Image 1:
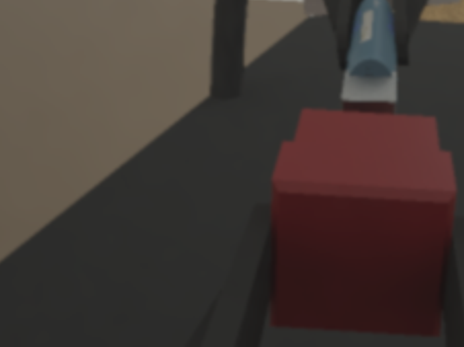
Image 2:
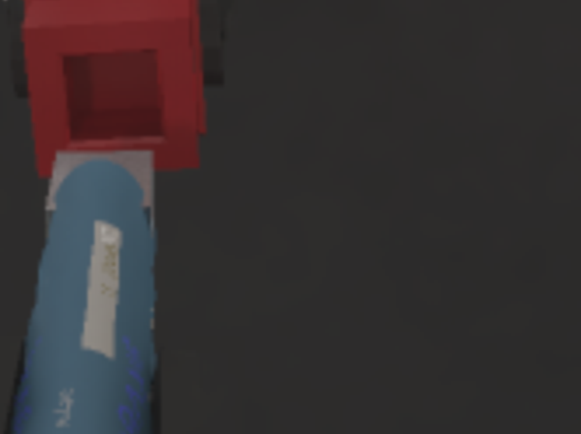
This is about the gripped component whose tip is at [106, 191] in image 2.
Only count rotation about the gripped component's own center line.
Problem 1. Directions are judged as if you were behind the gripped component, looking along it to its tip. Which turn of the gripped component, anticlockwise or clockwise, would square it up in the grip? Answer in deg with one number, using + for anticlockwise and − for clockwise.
-7

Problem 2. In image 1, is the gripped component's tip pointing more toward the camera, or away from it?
toward
